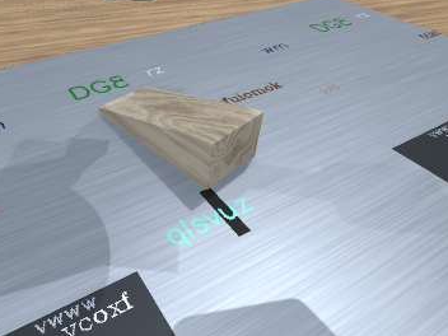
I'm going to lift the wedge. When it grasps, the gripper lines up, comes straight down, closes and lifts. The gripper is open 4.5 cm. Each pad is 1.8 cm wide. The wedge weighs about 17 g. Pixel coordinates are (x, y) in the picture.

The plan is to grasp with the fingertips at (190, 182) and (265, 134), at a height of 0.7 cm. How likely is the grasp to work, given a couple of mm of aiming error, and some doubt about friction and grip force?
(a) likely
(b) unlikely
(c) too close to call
a
